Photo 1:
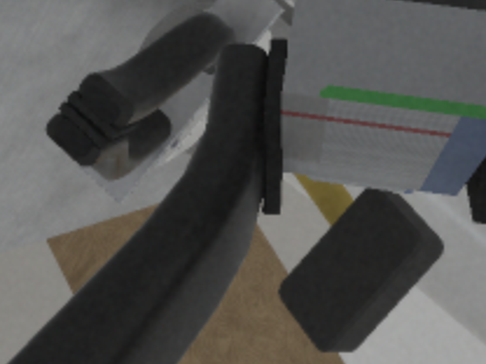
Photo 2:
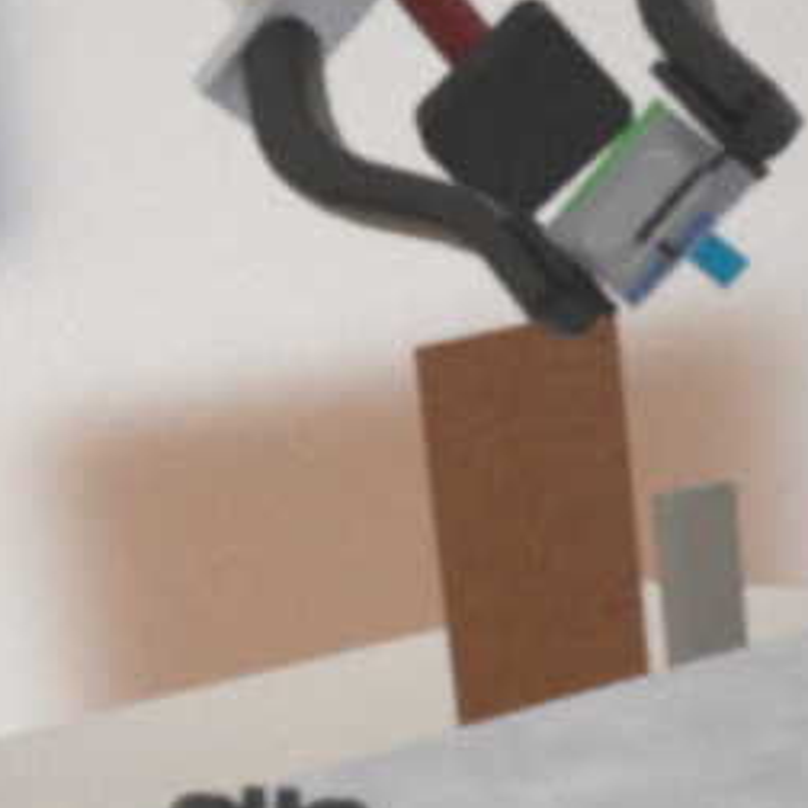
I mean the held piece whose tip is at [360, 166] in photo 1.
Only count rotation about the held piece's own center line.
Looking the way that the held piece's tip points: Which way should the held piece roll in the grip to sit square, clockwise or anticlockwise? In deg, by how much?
anticlockwise, 6°

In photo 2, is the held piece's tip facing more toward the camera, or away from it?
toward

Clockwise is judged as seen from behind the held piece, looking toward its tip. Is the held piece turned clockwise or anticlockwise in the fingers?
clockwise
